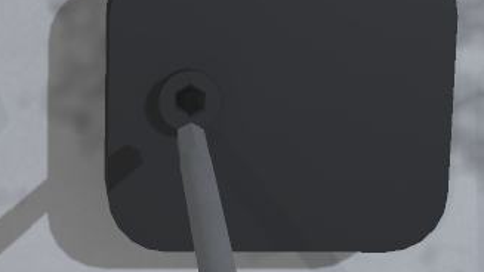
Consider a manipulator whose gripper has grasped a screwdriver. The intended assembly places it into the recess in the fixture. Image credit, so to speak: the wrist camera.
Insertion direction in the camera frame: [-0.02, -0.16, 0.99]
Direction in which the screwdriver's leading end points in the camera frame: [0.01, -0.36, 0.93]
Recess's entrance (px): (189, 101)
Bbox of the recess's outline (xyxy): [176, 87, 202, 115]
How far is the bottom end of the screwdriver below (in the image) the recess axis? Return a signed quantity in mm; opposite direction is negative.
3.8
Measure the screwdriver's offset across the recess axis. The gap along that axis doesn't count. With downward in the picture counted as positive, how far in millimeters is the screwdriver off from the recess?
+3.8 mm
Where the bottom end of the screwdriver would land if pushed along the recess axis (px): (184, 125)
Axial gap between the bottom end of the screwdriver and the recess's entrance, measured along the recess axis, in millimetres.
Can't tell exactly from nearly end-on: probably 5 to 27 mm. A look from the side would help.
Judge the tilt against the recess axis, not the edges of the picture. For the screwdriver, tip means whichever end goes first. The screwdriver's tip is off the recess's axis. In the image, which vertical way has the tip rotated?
Up
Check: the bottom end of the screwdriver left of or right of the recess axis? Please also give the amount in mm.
0.7 mm left
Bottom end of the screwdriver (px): (190, 135)
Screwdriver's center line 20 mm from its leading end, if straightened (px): (206, 166)
